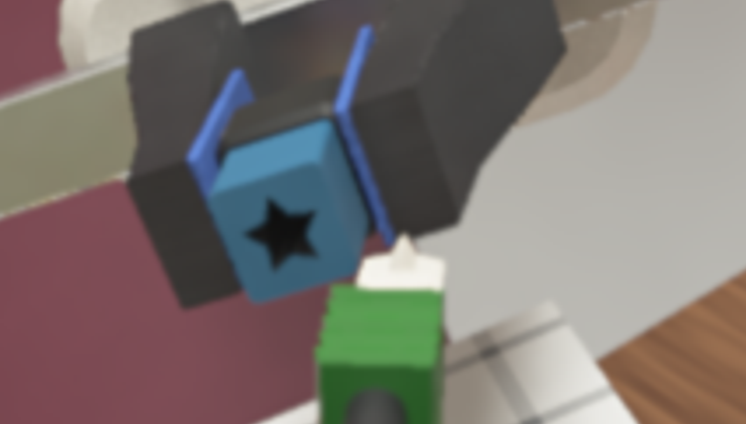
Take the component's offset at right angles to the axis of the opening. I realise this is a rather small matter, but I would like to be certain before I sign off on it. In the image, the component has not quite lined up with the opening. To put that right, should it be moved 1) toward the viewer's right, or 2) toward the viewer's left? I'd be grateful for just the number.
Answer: 2

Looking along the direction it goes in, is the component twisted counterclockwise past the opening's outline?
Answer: No.
